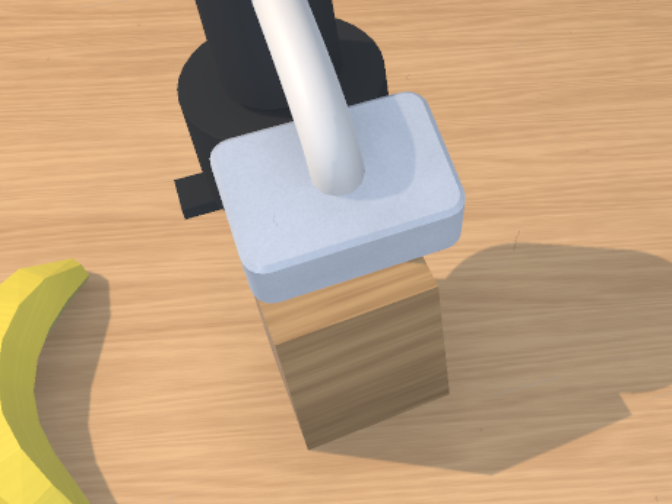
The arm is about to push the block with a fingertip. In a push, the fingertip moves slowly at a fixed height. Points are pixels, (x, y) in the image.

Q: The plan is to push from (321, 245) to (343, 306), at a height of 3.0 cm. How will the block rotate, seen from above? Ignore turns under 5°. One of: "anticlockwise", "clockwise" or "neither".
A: neither
